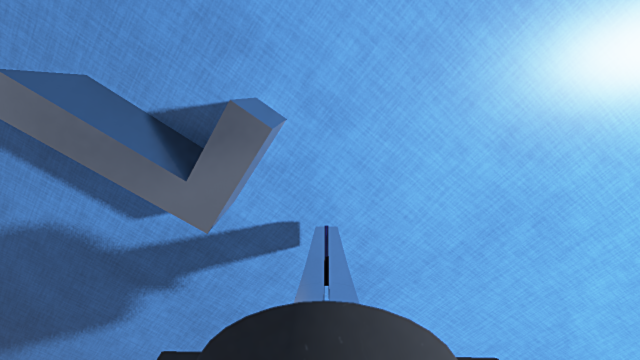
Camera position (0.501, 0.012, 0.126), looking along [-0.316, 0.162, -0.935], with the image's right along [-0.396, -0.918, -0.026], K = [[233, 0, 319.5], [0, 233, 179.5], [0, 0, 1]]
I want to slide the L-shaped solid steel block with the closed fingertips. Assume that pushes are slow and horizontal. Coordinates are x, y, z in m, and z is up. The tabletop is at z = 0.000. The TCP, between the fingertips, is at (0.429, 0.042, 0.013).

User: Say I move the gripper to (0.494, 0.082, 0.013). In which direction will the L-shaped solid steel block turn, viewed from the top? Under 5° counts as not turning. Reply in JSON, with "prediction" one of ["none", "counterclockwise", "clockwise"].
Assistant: {"prediction": "none"}

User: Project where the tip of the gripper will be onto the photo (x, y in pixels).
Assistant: (204, 162)

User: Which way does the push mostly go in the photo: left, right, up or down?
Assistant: left

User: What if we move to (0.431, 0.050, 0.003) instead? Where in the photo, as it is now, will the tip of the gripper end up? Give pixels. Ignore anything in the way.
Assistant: (311, 230)

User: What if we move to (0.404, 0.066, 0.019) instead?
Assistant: (305, 289)

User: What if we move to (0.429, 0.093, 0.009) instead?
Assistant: (250, 260)

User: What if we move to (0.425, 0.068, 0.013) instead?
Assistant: (287, 257)

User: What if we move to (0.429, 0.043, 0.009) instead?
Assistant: (324, 234)
